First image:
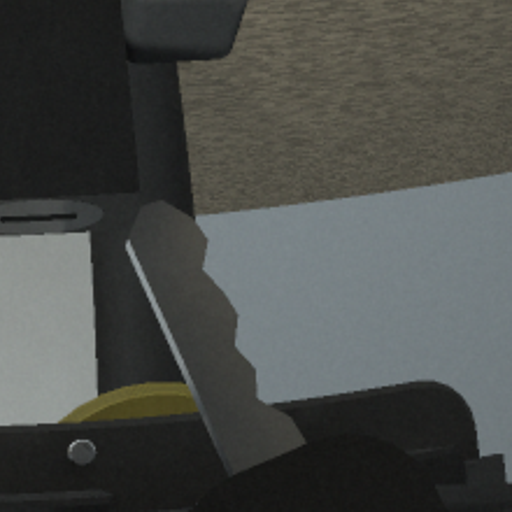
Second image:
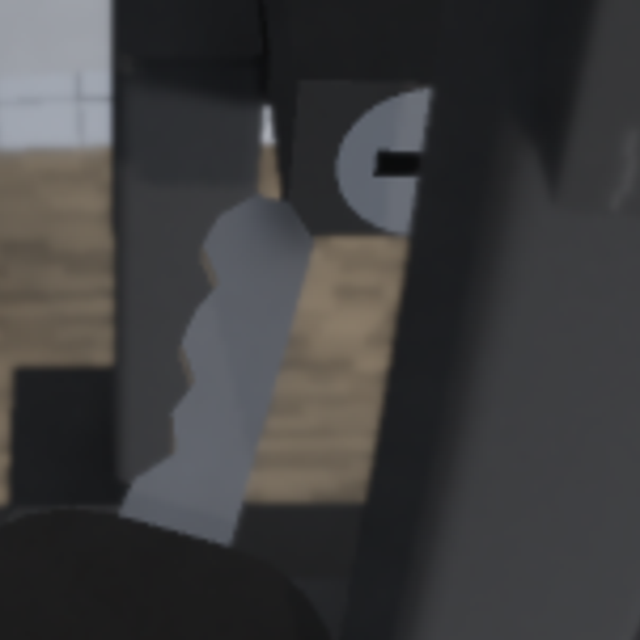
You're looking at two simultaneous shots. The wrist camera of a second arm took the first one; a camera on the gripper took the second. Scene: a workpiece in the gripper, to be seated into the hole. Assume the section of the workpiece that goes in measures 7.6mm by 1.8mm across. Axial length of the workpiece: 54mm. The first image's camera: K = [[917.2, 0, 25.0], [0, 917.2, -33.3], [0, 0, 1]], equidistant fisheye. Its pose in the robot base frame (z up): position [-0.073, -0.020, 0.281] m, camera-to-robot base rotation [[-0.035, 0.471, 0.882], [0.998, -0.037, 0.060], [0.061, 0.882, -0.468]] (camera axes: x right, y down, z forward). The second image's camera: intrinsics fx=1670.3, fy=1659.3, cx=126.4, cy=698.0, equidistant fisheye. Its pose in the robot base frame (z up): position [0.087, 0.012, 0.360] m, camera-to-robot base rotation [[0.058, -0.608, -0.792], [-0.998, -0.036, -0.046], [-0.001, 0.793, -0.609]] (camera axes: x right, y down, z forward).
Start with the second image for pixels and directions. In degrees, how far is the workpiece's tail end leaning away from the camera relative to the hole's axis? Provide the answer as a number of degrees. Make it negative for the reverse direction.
+8
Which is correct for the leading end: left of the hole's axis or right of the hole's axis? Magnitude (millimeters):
Left, 11.8 mm
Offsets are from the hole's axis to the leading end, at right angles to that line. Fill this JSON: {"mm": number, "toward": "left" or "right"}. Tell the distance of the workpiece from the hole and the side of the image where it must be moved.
{"mm": 11.8, "toward": "right"}
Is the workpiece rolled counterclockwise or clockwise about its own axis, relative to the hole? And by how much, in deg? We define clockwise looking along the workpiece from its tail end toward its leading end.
Clockwise, 6 degrees
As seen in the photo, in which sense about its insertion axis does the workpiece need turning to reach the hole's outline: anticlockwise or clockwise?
anticlockwise
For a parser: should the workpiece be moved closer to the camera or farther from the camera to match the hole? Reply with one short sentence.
It should be moved closer to the camera.
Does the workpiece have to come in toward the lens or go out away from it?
in
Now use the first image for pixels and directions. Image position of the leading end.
[150, 207]
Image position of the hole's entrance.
[38, 217]
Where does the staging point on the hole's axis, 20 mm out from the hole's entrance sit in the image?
[48, 407]
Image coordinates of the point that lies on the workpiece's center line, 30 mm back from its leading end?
[276, 474]
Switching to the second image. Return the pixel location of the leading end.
[271, 205]
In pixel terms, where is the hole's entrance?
[430, 164]
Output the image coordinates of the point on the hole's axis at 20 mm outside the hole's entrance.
[474, 355]
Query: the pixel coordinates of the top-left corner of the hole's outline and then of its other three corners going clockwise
[376, 149], [487, 153], [483, 178], [373, 175]
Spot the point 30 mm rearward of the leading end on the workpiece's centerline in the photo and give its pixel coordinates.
[164, 558]
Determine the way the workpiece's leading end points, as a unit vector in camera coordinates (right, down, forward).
[0.27, -0.89, 0.36]
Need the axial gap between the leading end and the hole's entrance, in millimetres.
0.7 mm
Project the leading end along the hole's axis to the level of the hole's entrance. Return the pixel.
[270, 199]
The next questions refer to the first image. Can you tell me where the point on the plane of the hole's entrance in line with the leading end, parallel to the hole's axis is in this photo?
[149, 201]
